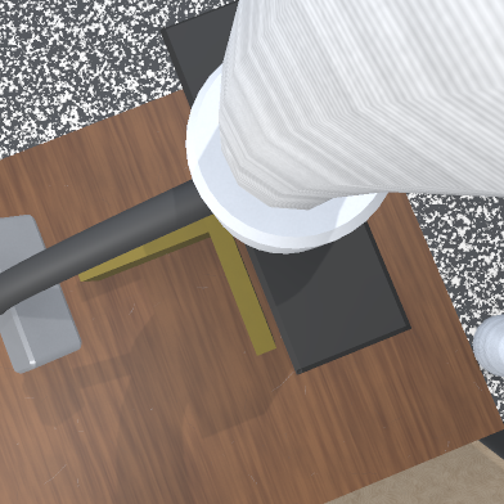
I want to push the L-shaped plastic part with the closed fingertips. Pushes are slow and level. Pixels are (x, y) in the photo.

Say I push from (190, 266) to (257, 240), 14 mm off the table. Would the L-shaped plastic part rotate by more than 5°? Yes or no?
No
